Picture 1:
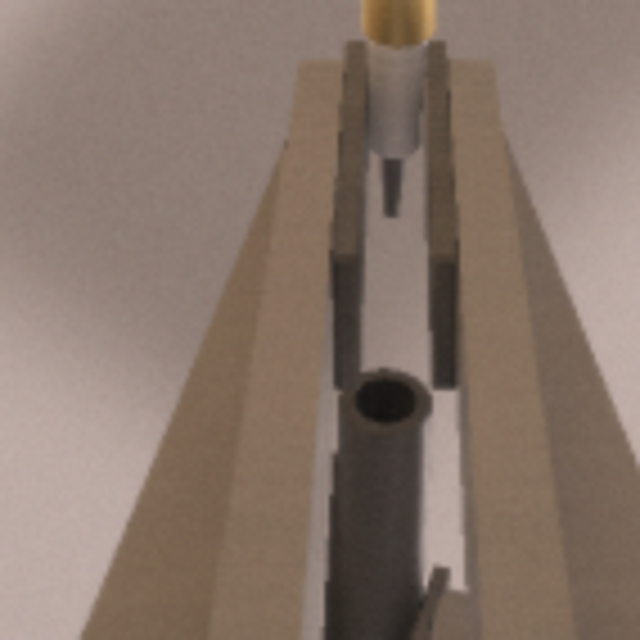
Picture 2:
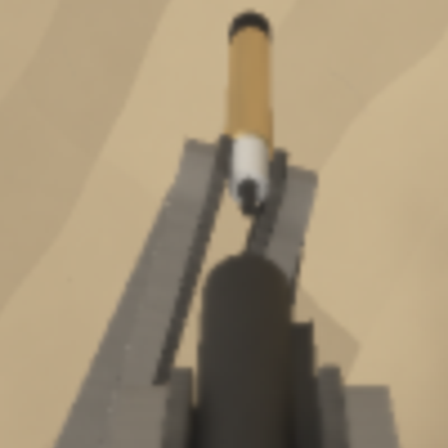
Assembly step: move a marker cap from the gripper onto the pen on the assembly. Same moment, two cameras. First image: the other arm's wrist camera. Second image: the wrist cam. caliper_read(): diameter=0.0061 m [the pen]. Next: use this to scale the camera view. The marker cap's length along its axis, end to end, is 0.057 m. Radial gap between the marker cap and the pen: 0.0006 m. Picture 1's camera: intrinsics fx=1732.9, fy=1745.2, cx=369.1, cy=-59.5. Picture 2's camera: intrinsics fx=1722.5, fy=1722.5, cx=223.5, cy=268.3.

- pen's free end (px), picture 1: (392, 212)
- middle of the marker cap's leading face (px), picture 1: (385, 400)
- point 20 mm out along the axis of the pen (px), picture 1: (387, 353)
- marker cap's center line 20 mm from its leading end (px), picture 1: (381, 523)
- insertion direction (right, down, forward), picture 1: [0.02, -0.87, -0.49]
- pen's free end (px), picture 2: (247, 211)
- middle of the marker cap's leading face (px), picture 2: (246, 293)
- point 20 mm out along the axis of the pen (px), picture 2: (246, 268)
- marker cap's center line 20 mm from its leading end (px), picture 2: (245, 366)
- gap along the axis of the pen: 26.8 mm
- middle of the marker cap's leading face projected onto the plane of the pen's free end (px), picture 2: (247, 214)
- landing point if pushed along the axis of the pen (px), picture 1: (390, 215)
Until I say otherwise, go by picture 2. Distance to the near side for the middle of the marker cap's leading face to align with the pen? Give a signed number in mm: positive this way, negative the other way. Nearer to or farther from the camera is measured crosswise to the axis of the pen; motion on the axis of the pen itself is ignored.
0.4
